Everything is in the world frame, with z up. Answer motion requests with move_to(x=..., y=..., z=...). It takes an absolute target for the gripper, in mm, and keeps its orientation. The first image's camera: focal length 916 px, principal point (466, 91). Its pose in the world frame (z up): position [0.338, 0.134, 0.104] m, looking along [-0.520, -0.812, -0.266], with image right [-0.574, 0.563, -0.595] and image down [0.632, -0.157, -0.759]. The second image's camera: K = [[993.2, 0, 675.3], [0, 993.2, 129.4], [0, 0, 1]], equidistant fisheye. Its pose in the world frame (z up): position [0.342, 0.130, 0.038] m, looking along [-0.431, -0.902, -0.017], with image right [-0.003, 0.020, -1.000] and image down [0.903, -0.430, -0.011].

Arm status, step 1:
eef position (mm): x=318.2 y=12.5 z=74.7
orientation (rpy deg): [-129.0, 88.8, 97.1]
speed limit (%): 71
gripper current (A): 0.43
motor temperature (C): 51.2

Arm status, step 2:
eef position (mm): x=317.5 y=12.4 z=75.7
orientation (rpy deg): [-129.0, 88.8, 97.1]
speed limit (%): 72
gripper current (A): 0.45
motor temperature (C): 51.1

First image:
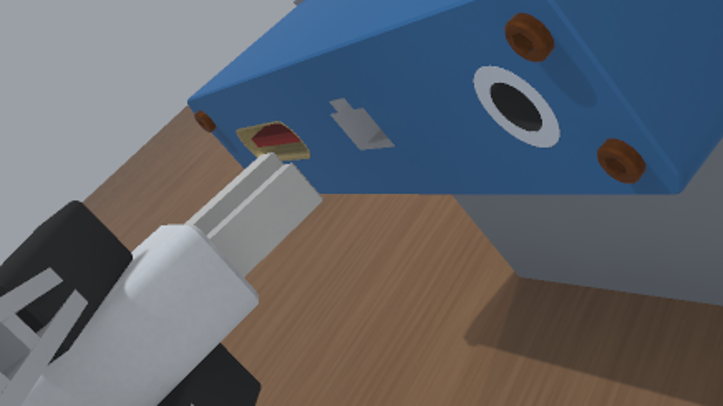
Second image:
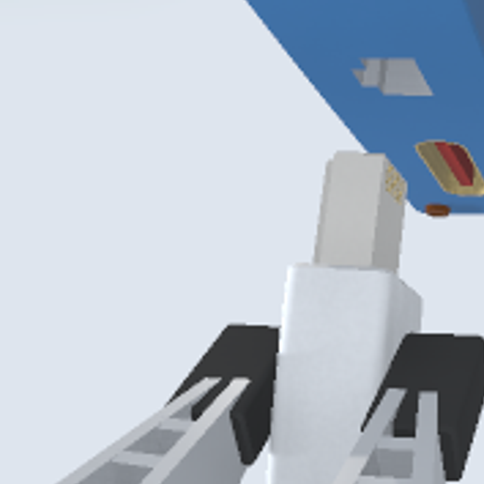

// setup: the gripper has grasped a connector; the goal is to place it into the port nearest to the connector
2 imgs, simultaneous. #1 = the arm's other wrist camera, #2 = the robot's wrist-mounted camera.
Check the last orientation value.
[-129.0, 88.8, 97.1]
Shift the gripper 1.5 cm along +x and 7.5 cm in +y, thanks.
move_to(x=332.5, y=87.4, z=75.7)
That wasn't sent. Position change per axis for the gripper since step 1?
x=-0.7 y=-0.1 z=1.0
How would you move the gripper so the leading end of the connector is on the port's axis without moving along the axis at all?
move_to(x=317.4, y=11.1, z=74.0)
